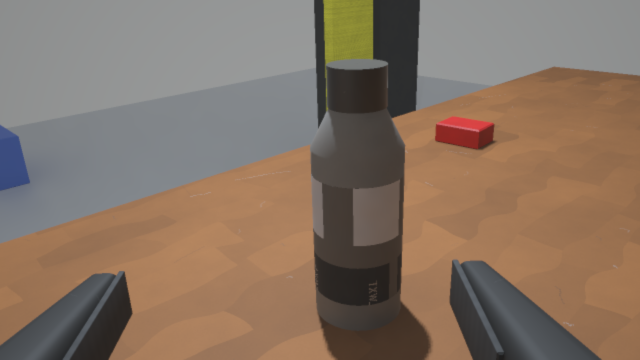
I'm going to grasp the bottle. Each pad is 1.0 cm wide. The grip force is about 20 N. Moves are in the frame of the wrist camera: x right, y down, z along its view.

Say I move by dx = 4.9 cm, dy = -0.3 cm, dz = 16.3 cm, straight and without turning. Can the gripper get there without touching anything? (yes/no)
no

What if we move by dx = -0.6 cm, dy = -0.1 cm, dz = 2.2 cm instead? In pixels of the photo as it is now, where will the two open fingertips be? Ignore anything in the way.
(137, 270) and (403, 261)

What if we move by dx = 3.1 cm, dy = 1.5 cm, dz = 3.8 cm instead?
(293, 319) and (530, 311)

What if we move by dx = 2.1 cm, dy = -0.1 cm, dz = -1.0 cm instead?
(227, 295) and (581, 283)

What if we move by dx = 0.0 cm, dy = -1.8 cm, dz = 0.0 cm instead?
(129, 202) and (450, 192)

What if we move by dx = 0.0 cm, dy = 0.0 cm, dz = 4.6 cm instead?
(187, 257) and (410, 250)
